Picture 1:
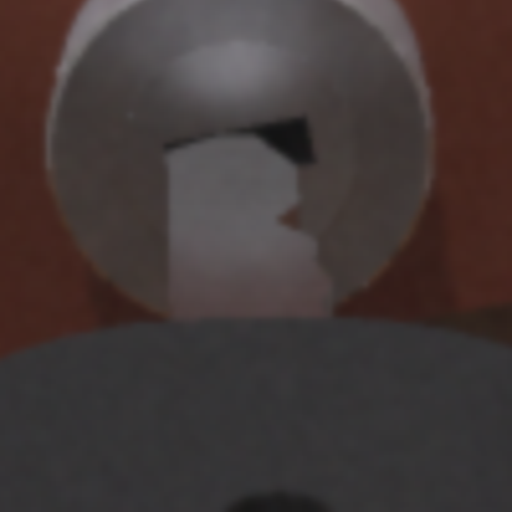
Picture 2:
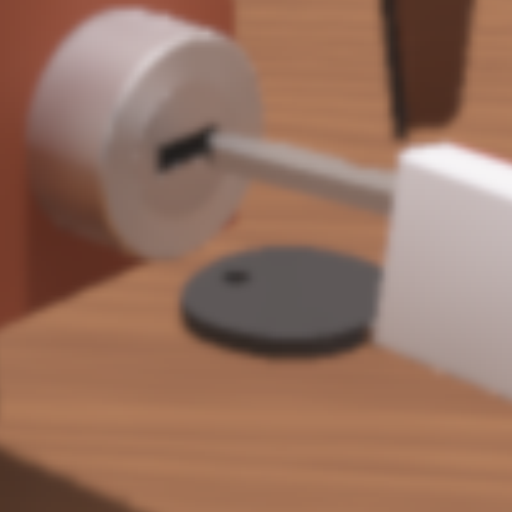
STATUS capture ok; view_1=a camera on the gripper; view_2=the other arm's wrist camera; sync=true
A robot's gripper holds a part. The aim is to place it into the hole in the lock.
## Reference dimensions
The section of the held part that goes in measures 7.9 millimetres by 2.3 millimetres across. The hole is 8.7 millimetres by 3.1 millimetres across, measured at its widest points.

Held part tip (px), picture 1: [235, 155]
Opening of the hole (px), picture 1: [239, 153]
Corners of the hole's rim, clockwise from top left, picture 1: [162, 144], [306, 115], [316, 163], [174, 191]
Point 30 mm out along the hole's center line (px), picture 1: [233, 354]
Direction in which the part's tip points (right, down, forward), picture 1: [-0.04, -0.27, 0.96]
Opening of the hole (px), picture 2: [186, 149]
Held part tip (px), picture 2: [216, 147]
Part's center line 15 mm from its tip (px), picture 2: [336, 178]
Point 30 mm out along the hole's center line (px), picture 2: [420, 230]
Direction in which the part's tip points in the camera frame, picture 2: [-0.78, -0.25, 0.57]
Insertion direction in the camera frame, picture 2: [-0.75, -0.30, 0.59]
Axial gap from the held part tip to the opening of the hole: 4.0 mm
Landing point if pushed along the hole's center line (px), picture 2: [186, 137]
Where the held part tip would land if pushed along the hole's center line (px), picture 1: [236, 133]
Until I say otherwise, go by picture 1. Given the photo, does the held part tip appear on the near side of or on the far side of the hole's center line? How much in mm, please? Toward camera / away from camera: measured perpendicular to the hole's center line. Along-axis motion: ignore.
Near side, 1.2 mm
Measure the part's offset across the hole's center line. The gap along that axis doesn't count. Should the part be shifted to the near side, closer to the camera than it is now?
No
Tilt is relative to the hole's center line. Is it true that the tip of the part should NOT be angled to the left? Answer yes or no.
yes
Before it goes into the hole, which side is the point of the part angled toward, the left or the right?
It's angled toward the left.
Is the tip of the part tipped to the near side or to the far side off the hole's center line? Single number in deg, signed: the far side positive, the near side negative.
3
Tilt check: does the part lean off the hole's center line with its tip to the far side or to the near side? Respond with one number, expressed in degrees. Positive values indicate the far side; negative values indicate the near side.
3
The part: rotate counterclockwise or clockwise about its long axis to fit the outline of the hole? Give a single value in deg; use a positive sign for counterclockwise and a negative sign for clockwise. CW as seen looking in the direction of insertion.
12
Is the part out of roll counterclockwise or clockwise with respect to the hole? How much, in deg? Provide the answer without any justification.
Clockwise, 12°
